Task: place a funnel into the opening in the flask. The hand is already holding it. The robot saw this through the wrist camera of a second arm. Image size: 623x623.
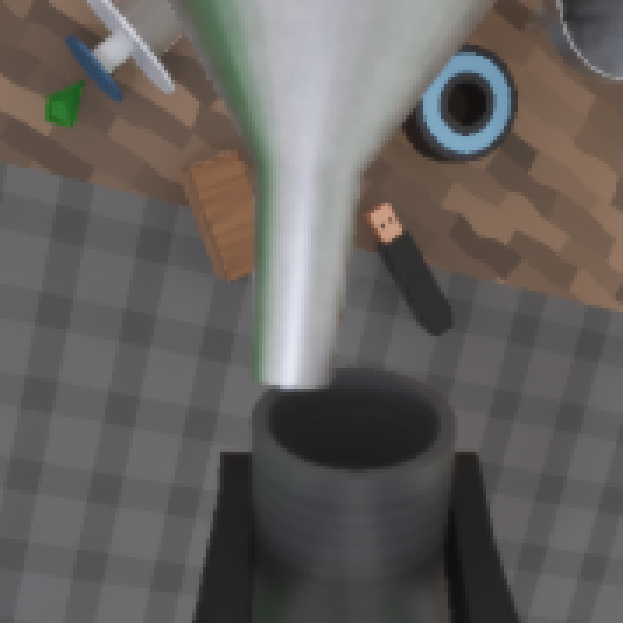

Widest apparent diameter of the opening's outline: 173 px
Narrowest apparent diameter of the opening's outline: 95 px
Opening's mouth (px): (353,419)
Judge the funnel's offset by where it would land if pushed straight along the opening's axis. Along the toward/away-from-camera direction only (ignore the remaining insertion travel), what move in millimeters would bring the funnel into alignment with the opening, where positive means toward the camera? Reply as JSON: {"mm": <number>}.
{"mm": 5.1}
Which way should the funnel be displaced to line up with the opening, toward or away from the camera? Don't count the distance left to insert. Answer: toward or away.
toward
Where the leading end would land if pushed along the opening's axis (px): (291,393)
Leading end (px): (291,379)
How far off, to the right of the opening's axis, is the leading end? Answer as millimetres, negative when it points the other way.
-6.9
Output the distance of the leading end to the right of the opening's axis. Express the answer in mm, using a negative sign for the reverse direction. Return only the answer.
-6.9
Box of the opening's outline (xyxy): [268, 374, 440, 469]
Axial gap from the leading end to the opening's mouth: 1.8 mm
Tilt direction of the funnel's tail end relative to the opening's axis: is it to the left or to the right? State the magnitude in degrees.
Right, 4°
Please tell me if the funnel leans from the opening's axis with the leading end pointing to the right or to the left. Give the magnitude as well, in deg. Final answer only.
Left, 4°
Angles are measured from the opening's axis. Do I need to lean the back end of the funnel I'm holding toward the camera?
Yes.
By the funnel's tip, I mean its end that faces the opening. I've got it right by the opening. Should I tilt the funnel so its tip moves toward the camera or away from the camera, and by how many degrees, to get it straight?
Tip away from the camera, 21°
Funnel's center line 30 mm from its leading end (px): (315,90)
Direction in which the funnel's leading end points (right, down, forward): [-0.08, 0.95, 0.29]
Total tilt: 21°
